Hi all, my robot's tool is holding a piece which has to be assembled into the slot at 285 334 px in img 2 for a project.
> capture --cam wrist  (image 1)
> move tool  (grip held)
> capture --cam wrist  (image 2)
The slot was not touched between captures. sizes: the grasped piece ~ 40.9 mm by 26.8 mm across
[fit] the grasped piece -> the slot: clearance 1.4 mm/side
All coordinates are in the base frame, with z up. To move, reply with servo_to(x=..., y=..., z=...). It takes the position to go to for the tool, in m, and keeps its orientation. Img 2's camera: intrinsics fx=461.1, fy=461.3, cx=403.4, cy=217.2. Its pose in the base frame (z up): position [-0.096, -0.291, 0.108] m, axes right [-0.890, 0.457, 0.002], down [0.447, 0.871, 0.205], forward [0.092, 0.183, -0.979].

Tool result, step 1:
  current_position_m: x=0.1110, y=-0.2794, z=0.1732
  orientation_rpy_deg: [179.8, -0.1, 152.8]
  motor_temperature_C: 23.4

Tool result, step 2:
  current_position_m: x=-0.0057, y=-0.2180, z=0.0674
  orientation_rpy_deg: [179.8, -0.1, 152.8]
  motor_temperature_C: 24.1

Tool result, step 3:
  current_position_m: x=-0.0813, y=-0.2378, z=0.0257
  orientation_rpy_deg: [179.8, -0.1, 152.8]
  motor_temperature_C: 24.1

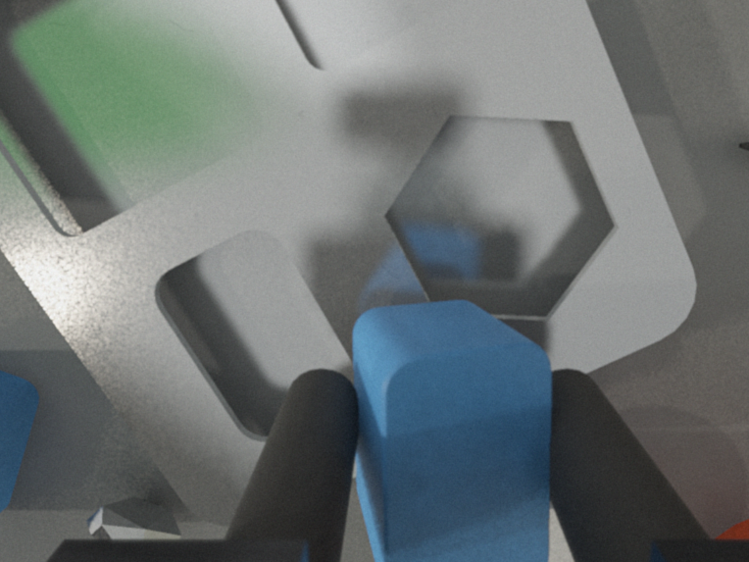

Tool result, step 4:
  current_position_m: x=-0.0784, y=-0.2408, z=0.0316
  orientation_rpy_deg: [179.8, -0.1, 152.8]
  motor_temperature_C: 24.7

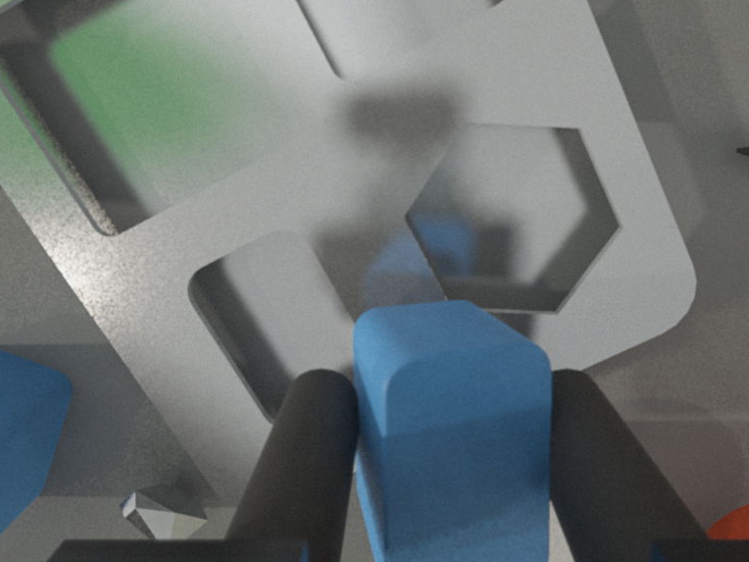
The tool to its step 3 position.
servo_to(x=-0.0813, y=-0.2378, z=0.0257)
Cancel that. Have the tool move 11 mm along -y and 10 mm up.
servo_to(x=-0.0784, y=-0.2518, z=0.0416)
